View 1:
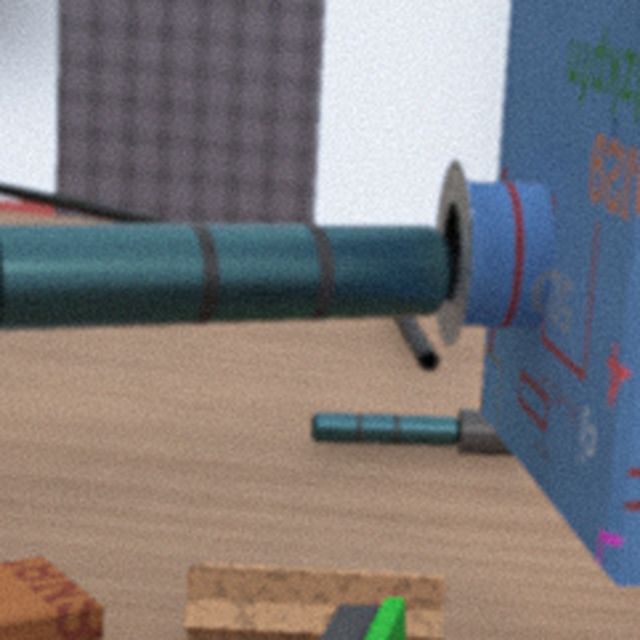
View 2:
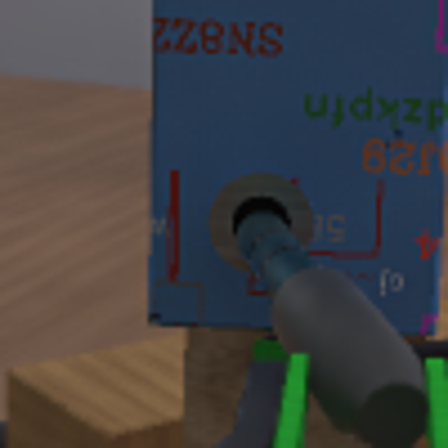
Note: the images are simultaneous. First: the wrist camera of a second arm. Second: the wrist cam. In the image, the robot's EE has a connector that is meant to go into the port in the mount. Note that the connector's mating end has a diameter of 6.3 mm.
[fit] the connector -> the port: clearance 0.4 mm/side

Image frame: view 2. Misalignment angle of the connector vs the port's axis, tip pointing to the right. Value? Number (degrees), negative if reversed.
-15
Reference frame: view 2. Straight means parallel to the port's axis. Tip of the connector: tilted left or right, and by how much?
Left by 15°
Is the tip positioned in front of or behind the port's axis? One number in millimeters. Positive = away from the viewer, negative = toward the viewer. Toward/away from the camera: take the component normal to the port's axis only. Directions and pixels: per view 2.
1.2
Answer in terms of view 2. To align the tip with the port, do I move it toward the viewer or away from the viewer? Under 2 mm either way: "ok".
ok
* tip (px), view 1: (439, 270)
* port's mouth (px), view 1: (451, 253)
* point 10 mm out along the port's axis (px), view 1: (303, 246)
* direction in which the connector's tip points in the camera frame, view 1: [0.83, -0.04, 0.56]
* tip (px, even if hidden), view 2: (260, 235)
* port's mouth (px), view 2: (261, 224)
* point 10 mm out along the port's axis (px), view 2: (254, 245)
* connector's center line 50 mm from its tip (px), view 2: (367, 381)
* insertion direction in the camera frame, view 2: [0.00, -0.19, 0.98]
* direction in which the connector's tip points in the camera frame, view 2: [-0.27, -0.19, 0.94]
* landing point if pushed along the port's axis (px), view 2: (261, 234)
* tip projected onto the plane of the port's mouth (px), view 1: (450, 270)
